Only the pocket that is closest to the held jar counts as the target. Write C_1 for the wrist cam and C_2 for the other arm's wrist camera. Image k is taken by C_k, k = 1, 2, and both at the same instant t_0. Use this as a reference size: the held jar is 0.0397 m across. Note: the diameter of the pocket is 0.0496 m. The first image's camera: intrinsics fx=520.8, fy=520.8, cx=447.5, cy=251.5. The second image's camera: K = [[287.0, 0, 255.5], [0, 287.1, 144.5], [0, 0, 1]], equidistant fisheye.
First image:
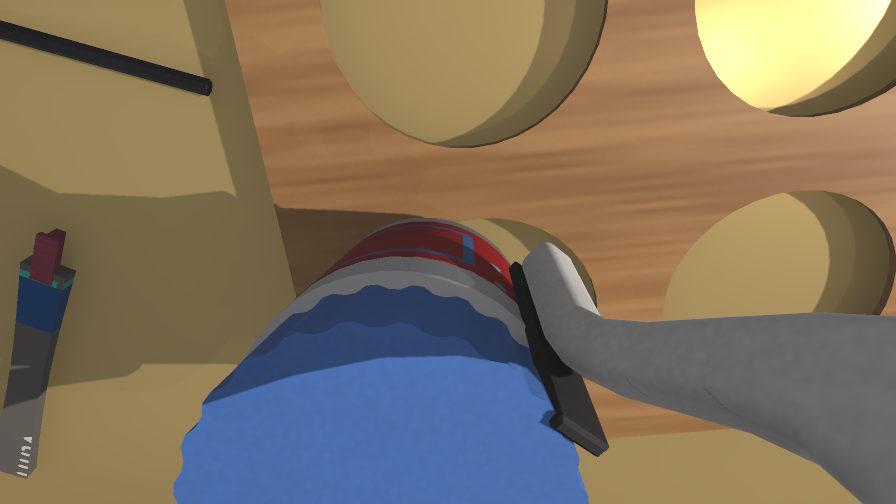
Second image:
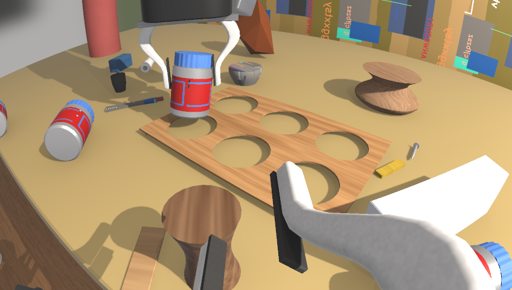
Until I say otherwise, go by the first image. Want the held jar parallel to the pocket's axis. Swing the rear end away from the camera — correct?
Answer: yes
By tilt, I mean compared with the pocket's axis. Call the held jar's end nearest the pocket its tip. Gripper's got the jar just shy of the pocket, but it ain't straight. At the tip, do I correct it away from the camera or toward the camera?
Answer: Toward
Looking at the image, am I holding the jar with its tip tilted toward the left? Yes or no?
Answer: No
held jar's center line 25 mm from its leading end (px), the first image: (415, 361)
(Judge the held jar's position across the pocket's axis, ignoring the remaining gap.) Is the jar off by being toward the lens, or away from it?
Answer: Toward the lens, 7.5 mm.
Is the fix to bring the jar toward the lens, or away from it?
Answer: Away from the lens, 7.5 mm.
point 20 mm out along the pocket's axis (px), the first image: (493, 380)
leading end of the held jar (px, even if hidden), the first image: (427, 312)
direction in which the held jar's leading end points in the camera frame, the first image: [0.03, -0.20, 0.98]
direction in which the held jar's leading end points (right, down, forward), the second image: [-0.14, 0.92, 0.37]
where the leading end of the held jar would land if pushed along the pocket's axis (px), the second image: (190, 119)
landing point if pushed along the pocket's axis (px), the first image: (427, 296)
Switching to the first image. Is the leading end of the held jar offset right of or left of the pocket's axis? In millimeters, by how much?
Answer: 12.3 mm left
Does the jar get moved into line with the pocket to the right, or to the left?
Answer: right
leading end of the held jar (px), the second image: (189, 113)
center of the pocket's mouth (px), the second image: (191, 125)
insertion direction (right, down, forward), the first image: [-0.01, -0.42, 0.91]
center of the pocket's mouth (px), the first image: (485, 322)
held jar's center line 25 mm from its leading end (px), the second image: (191, 89)
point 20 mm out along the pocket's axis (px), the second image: (189, 107)
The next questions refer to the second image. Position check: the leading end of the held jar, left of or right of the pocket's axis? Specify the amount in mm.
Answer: 1.0 mm left
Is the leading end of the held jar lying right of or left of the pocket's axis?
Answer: left
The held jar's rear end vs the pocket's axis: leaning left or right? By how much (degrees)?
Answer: 10 deg right
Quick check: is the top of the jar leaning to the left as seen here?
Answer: No.
